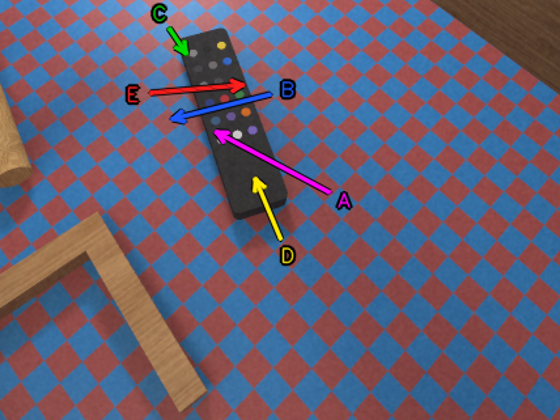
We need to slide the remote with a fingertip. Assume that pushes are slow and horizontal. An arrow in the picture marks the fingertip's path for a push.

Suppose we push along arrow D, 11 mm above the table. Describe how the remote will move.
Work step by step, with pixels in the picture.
The push goes from (280, 238) to (255, 179).
In the picture, it goes mostly up.
The center of mass is at (229, 116).
The push's line passes through the center of mass.
Pushing up, through the center of mass, slides it with almost no turn.
Answer: It slides along with almost no turn.
